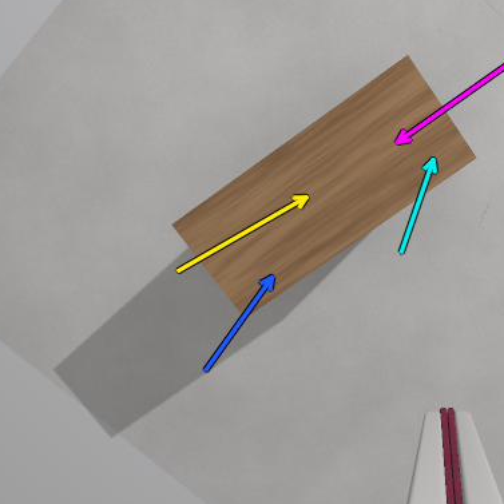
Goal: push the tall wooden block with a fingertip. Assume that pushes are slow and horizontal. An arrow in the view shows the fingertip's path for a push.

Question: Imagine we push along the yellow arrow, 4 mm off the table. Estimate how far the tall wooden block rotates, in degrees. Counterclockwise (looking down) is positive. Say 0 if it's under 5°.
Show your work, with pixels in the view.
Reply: The push goes from (178, 270) to (306, 197).
In the view, it goes mostly right.
The center of mass is at (338, 181). Projected to the push's height, it's at (346, 174).
The push's line passes through the center of mass.
Pushing right, through the center of mass, slides it with almost no turn.
Answer: 0
